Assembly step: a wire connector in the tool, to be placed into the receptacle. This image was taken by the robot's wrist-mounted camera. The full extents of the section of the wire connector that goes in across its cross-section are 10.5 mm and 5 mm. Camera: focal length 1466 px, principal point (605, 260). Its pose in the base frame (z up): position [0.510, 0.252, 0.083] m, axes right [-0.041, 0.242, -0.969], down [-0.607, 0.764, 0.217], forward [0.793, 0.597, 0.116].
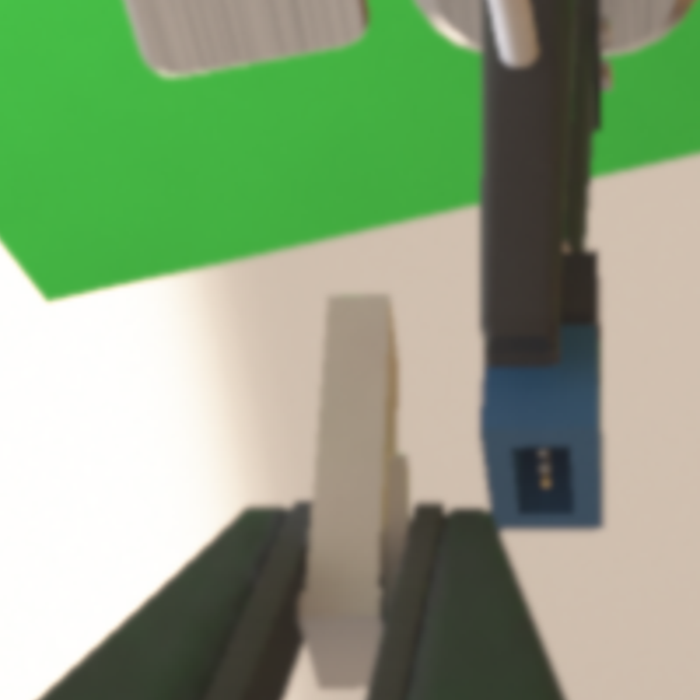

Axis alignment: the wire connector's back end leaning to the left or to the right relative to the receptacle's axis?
Right
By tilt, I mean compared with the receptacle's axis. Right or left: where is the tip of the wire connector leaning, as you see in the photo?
left
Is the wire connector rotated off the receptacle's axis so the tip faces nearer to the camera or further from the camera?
Nearer
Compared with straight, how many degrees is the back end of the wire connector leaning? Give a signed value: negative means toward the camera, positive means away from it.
+4°
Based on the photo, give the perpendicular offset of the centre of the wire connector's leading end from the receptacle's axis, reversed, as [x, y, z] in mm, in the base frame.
[2.9, 25.2, -8.6]
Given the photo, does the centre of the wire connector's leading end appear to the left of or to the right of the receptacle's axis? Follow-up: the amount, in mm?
Left, 16.9 mm
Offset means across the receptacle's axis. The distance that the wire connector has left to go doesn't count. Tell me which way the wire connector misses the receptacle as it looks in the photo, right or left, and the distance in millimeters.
Left, 16.9 millimeters
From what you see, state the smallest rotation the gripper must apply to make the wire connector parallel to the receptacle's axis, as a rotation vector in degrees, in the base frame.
[1, 2, 5]
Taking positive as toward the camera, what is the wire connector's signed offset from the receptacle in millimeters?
+20.8 mm
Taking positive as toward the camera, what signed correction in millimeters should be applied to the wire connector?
-20.8 mm
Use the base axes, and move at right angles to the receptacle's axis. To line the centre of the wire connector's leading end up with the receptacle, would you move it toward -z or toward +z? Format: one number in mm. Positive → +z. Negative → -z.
-8.6
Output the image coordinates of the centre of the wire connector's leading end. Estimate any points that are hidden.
(364, 330)
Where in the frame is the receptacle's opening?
(543, 481)
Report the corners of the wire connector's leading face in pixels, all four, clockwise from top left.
(327, 292), (390, 291), (399, 366), (341, 367)
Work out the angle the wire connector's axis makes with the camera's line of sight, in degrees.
53°
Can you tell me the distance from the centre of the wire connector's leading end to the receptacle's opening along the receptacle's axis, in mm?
0.7 mm
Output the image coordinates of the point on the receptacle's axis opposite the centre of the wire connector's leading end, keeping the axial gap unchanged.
(543, 487)
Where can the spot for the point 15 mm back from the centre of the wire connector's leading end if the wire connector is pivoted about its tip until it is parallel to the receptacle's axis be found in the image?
(343, 477)
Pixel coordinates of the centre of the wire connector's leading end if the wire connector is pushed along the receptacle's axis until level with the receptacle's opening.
(365, 324)
